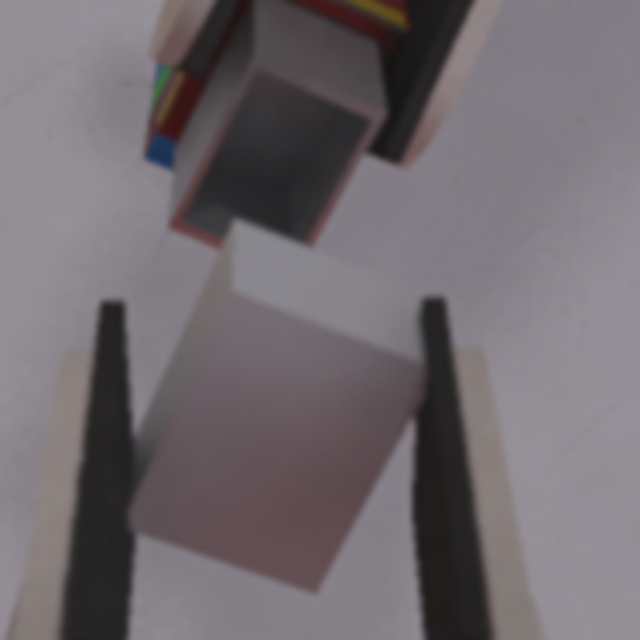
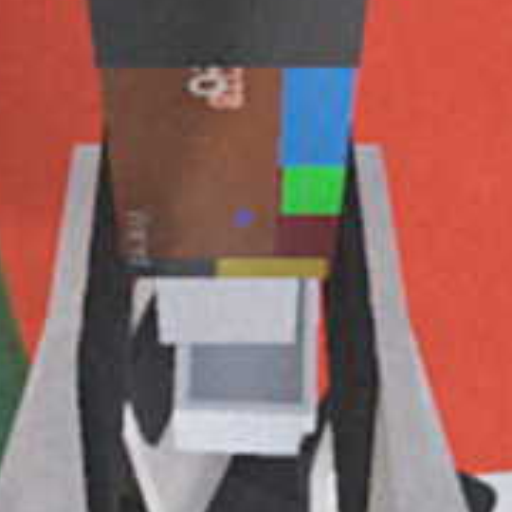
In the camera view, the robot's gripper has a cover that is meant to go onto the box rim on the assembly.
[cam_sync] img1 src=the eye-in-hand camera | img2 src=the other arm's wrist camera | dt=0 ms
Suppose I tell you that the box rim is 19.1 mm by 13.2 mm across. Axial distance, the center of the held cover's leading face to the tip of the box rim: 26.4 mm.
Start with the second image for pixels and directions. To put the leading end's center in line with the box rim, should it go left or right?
left
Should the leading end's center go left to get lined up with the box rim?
yes
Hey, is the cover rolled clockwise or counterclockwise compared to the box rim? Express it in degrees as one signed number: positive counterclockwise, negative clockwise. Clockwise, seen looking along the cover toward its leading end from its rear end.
2
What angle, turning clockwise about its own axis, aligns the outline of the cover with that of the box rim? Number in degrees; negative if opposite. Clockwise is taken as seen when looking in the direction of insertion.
2
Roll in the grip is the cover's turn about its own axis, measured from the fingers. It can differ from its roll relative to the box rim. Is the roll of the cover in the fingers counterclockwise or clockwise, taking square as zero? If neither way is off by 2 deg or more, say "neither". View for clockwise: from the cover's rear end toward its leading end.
clockwise
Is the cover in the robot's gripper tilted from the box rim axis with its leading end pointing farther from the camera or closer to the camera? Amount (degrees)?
0 deg
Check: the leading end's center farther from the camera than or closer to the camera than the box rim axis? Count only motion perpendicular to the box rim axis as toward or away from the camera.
farther
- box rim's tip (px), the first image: (275, 171)
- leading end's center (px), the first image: (275, 368)
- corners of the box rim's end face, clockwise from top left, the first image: (254, 53), (386, 113), (294, 282), (167, 228)
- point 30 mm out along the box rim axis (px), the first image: (276, 328)
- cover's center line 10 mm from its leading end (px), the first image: (276, 434)
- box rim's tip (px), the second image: (227, 258)
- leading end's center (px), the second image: (247, 325)
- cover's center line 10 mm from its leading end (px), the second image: (246, 360)
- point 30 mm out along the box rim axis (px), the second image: (227, 378)
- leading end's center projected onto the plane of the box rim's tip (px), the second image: (250, 215)
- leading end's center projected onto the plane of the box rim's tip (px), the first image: (273, 227)
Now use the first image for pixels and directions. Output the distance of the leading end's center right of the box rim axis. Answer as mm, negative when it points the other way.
-0.2
